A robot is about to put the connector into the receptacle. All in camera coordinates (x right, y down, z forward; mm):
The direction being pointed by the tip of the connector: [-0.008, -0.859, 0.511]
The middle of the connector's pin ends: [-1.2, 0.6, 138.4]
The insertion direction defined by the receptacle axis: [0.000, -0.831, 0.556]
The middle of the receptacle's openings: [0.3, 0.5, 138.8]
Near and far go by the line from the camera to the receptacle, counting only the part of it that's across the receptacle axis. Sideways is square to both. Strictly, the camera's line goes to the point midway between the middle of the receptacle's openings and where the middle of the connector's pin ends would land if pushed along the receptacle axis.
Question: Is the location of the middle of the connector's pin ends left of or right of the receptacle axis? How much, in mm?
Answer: 1.6 mm left

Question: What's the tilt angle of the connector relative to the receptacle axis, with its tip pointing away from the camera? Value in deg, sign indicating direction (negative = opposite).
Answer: -3

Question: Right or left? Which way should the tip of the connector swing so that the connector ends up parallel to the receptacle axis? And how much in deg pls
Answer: 1 degree right
